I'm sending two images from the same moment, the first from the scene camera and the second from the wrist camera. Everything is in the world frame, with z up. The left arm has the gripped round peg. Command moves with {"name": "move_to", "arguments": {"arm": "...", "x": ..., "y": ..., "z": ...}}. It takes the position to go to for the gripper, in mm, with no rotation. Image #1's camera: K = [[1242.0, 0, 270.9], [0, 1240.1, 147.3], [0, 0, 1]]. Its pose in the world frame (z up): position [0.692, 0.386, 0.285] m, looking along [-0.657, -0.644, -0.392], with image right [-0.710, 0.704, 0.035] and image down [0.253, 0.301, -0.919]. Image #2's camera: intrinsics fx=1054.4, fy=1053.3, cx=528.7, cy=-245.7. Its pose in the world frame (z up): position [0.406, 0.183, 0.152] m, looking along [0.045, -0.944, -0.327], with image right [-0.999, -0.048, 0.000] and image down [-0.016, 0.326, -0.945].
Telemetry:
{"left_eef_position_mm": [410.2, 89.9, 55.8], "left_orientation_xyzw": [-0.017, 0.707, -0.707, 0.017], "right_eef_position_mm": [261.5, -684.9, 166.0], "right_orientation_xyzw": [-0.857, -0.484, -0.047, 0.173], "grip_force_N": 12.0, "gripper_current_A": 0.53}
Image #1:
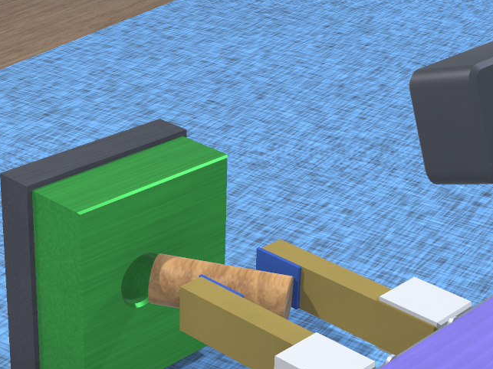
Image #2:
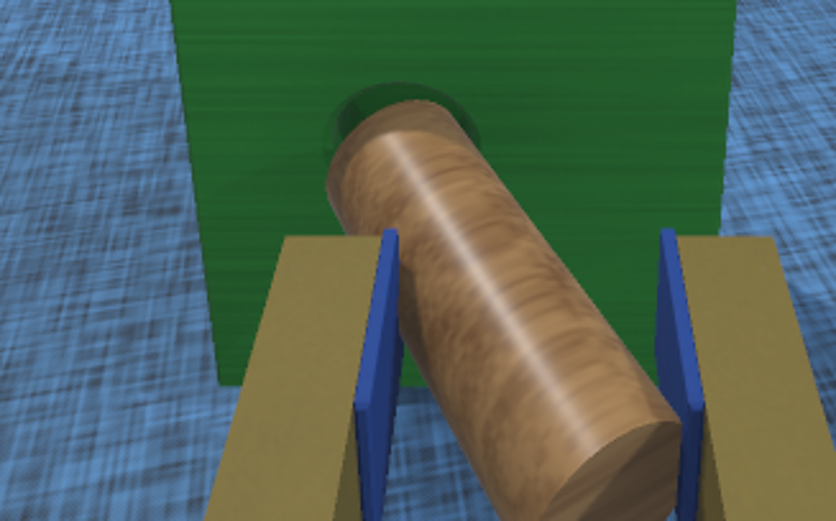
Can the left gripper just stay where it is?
{"name": "move_to", "arguments": {"arm": "left", "x": 410.2, "y": 89.9, "z": 55.8}}
